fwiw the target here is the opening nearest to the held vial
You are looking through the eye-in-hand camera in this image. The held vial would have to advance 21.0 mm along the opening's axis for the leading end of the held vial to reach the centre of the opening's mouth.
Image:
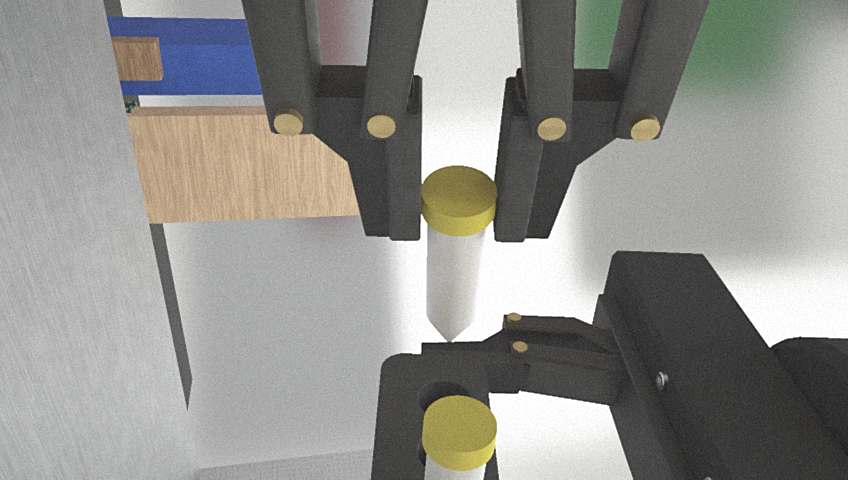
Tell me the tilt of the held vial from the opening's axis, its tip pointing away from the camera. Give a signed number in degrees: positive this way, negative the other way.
17

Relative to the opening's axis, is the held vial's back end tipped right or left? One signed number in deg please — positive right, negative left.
-1

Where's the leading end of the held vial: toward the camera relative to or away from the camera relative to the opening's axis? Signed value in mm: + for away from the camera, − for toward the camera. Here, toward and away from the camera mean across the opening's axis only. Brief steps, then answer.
Tip at (449, 336), opening at (445, 398)
Gap along the axis ≈ 21.0 mm
Pushed straight in, it lands at (442, 396)
Its miss has a component of 1.8 px away from the camera
Scale that way ≈ 2.69 px/mm
Offset = 1.8 / 2.69 = 0.7 mm
So: 0.7

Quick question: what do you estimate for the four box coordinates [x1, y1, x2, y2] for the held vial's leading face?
[443, 331, 455, 341]

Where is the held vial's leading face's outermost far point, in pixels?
(449, 331)

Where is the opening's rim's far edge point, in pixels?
(447, 380)

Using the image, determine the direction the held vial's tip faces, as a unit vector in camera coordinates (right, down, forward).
[-0.01, 0.67, 0.74]

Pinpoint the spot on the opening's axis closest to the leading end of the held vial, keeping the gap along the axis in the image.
(451, 338)

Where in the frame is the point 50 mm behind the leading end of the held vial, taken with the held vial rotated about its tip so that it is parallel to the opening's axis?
(468, 153)
